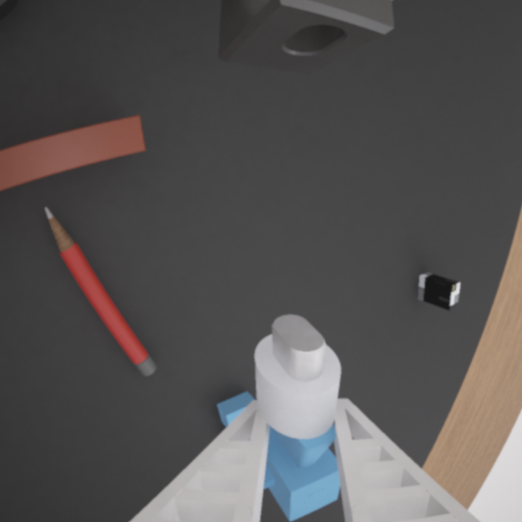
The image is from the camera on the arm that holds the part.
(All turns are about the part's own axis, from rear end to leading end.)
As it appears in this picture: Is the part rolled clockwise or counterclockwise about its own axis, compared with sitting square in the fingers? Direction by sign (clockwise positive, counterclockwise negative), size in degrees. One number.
-29
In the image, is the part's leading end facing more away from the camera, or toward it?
toward
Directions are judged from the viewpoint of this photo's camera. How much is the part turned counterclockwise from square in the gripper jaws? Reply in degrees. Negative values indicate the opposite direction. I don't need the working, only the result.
+29
